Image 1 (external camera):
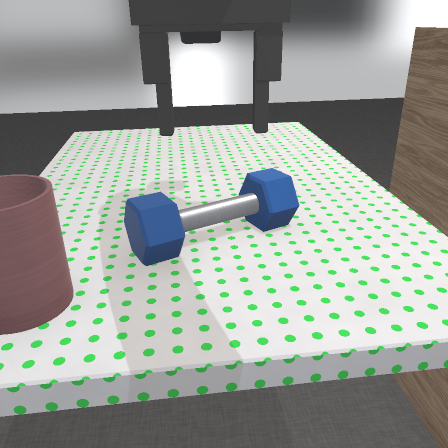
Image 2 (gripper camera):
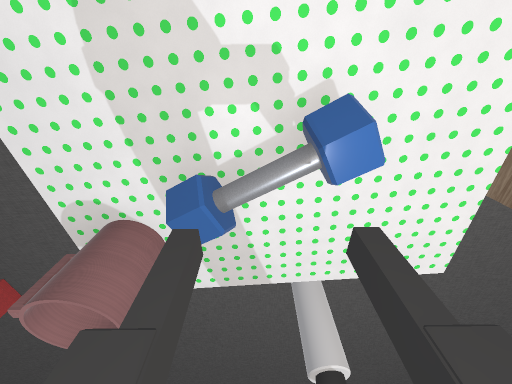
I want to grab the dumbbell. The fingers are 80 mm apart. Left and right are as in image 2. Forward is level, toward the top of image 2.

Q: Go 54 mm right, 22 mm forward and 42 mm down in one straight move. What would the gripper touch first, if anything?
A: Nothing
